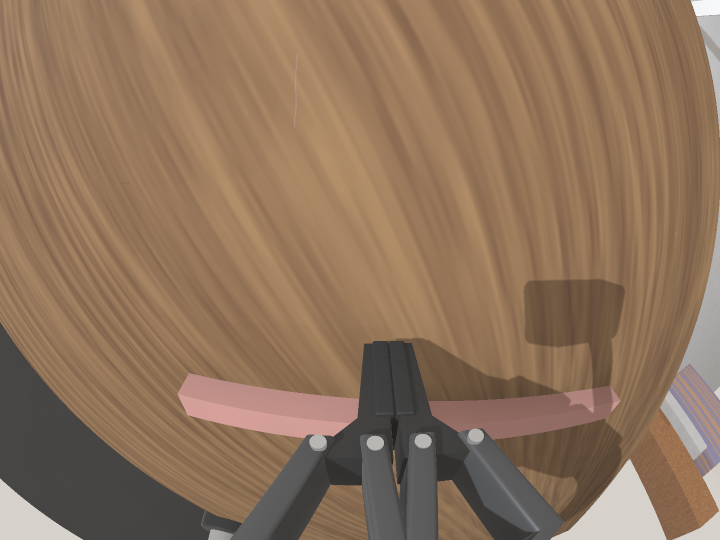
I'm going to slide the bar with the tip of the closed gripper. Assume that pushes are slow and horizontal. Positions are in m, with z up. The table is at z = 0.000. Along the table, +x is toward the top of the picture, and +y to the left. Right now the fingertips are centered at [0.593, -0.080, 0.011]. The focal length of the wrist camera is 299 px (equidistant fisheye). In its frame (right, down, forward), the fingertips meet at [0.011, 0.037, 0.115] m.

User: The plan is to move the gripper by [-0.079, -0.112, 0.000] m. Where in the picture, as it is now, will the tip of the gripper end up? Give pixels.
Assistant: [545, 433]

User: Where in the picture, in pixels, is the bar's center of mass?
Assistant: [438, 422]

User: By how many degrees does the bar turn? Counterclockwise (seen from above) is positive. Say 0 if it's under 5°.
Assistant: -13

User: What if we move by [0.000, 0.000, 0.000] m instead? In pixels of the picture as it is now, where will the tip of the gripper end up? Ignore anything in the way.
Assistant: [386, 363]

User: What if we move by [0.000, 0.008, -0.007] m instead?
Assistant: [367, 350]
